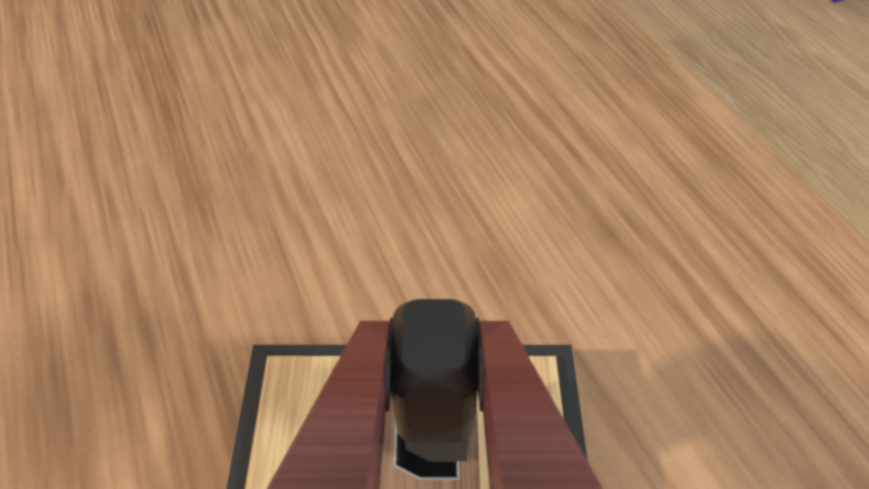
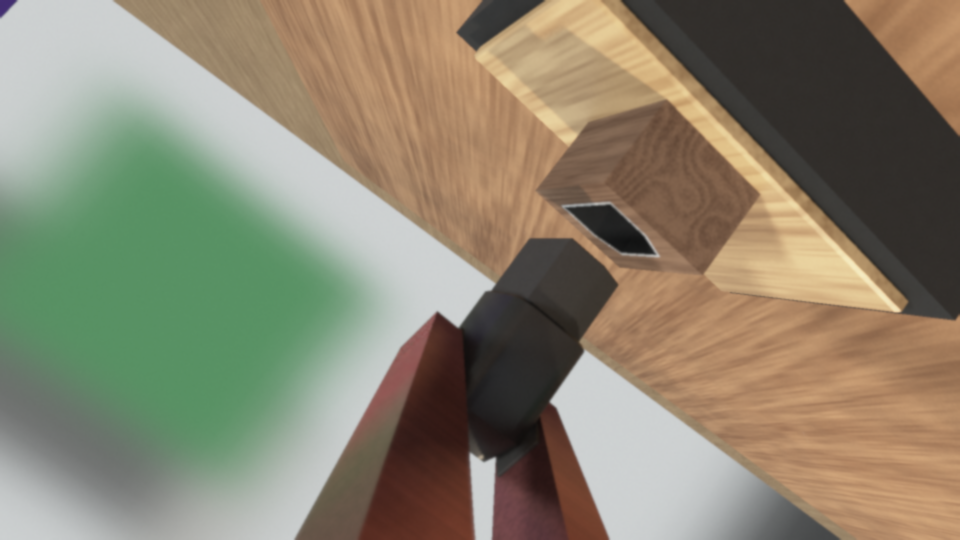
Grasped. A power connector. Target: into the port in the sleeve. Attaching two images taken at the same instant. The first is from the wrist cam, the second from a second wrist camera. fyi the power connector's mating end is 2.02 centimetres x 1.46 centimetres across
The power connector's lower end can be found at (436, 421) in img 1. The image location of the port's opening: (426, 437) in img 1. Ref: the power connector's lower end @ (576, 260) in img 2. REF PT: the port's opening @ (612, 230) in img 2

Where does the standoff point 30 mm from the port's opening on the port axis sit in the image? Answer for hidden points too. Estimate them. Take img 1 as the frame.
(425, 381)

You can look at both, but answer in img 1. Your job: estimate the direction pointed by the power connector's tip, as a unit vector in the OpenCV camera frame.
[0.02, 0.62, 0.79]

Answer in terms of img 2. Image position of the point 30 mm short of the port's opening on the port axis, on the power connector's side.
(523, 349)

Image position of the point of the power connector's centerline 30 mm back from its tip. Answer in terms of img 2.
(487, 384)

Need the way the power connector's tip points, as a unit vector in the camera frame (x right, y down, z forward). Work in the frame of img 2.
[0.59, -0.79, 0.17]

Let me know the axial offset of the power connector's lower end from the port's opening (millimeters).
10 mm

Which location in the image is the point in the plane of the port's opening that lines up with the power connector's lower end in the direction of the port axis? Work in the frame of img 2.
(604, 222)

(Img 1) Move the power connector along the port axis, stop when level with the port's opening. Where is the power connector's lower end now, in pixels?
(436, 438)

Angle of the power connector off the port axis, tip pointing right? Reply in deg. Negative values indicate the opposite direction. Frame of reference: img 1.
0.9

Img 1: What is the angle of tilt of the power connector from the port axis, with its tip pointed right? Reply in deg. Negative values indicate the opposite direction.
0.9

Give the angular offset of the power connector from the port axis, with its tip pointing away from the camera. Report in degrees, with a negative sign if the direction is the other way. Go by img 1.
0.9

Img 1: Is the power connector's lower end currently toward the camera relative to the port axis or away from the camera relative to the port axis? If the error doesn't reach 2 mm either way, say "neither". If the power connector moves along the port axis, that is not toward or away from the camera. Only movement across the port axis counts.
neither
